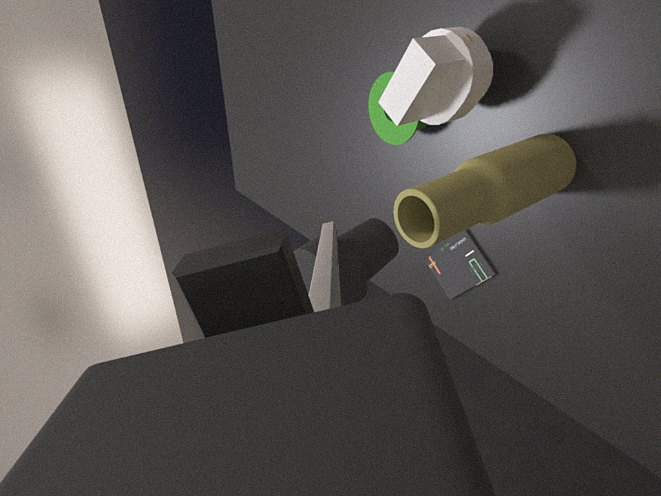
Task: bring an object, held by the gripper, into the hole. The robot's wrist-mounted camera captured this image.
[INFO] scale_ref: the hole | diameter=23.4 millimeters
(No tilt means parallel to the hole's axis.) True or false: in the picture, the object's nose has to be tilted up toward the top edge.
False

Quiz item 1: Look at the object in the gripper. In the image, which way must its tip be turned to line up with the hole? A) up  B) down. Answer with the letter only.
B

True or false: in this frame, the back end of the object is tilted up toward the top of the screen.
False

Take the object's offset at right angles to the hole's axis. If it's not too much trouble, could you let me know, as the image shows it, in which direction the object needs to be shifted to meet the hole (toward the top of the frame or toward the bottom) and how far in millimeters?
Toward the top of the frame, 2.0 mm
